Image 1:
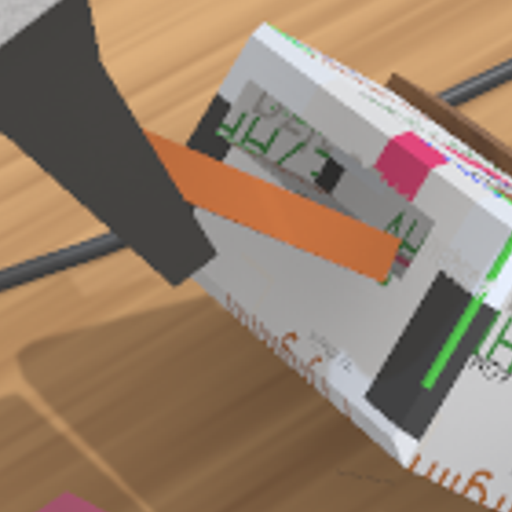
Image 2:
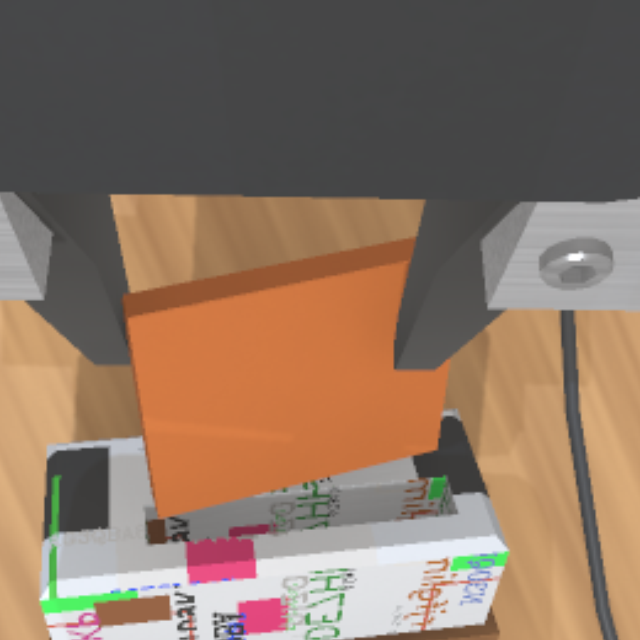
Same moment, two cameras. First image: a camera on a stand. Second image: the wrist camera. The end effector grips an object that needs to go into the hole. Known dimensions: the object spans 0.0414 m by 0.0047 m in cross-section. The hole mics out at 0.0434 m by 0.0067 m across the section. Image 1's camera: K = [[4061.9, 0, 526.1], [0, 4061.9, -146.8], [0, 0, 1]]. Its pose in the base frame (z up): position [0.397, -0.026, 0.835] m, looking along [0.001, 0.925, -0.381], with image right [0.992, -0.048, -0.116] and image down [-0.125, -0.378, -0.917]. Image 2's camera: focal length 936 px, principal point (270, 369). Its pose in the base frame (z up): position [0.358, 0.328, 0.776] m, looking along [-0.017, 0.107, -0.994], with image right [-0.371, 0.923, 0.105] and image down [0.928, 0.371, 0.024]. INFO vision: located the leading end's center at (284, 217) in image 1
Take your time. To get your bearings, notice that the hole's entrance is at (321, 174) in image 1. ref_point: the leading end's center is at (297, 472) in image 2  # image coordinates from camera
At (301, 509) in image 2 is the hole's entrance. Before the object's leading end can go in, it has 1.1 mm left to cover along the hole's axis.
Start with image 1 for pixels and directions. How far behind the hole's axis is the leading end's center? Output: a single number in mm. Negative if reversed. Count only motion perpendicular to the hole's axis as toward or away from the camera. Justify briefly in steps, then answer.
Image 1: leading end at (284, 217), hole at (321, 174)
Image 2: leading end at (297, 472), hole at (301, 509)
Let g be the gap along the axis, d the offset away from image 1's camera, and s the offset downward in image 1
s ≈ 5.7 mm
In image 1 it looks 1.4 mm out along the axis: 0.83 g + 0.56 d = 1.4
In image 2 it looks -0.9 mm across the axis (right is positive): 0.95 d - 0.31 s = -0.9
Solving: g = 1.1 mm, d = 0.9 mm
Final answer: 0.9
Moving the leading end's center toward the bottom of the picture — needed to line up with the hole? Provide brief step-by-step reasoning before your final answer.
Leading end at (284, 217), hole at (321, 174)
Gap along the axis ≈ 1.1 mm
Pushed straight in, it lands at (291, 221)
Its miss has a component of 55.3 px toward the bottom of the picture
Scale that way ≈ 9.68 px/mm
Offset = 55.3 / 9.68 = 5.7 mm
Final answer: no
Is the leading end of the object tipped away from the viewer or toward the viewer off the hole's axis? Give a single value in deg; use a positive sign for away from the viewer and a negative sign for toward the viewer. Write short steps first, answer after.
If it were straight, the object would be seen about 56° from end-on
It's seen about 55° from end-on
Its rear end leans 56 - 55 = 1° toward the viewer, so its leading end points away from the viewer
Final answer: 1
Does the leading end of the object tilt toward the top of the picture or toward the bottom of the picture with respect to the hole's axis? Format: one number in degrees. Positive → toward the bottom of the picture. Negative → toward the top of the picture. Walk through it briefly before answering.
Leading end at (284, 217)
10 mm back along its center line: (210, 186)
If it were straight, that would be at (211, 180)
The difference has a component of 5.7 px toward the bottom of the picture
At about 9.83 px/mm, that's 5.7 / 9.83 = 0.6 mm
Its rear end leans asin(0.6 / 10) = 3° that way, so its leading end points toward the top of the picture
Final answer: -3
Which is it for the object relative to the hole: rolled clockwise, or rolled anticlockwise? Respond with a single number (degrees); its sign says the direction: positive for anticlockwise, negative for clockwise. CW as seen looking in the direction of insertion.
10
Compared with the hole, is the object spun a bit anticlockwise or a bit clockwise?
anticlockwise
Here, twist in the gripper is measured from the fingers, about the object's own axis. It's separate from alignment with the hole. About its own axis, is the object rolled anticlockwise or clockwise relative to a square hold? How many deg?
18° anticlockwise
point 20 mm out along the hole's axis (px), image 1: (175, 98)
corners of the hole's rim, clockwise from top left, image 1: (248, 78), (435, 221), (400, 280), (216, 131)
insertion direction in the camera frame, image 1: [0.71, 0.43, 0.56]
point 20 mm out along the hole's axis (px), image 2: (307, 413)
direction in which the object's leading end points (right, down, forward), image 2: [0.02, 0.74, 0.67]
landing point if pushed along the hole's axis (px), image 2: (296, 477)
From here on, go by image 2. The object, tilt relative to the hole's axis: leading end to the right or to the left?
right
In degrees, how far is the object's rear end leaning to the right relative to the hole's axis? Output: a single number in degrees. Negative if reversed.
-2
